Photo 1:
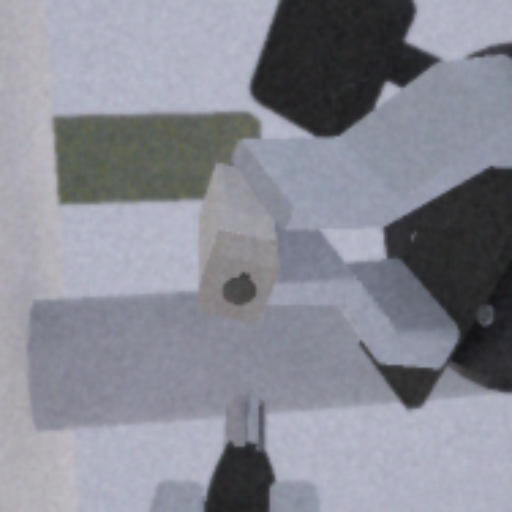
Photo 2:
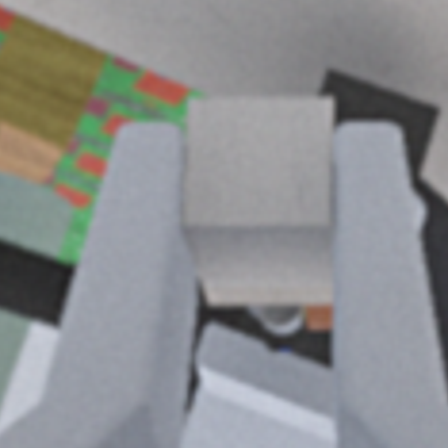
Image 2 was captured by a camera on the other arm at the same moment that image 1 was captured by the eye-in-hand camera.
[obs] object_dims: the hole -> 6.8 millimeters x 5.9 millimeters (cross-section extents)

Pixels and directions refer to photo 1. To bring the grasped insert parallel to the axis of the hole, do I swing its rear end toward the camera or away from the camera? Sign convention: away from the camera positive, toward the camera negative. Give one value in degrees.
0
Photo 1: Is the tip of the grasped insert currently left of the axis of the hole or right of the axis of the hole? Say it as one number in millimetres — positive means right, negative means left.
0
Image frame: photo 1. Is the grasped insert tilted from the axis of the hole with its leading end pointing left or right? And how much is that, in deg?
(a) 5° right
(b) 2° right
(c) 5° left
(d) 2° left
a
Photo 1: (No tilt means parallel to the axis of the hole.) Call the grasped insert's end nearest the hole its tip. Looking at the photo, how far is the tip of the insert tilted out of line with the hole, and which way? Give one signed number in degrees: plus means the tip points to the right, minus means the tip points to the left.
5°
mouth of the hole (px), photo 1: [239, 291]
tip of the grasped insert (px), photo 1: [246, 407]
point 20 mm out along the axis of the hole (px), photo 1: [244, 375]
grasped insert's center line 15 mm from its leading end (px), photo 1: [241, 494]
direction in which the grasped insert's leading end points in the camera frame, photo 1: [0.02, -0.56, 0.83]
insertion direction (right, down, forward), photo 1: [-0.07, -0.57, 0.82]
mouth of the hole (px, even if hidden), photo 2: [271, 248]
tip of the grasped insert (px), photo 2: [279, 301]
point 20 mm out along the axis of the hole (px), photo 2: [278, 290]
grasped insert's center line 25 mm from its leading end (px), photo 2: [289, 321]
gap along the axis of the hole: 26 mm
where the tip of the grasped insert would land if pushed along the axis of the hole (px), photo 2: [271, 248]
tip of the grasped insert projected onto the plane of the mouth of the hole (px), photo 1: [239, 291]
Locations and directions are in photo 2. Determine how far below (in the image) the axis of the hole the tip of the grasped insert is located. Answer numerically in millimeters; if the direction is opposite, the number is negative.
0
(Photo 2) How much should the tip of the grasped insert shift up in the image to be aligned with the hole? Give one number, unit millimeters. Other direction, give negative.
0
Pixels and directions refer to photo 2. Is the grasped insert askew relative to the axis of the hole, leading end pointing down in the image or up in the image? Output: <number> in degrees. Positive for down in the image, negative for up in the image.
5
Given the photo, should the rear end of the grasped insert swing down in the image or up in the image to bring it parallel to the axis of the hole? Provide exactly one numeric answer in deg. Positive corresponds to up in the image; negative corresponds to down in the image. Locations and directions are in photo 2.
-5
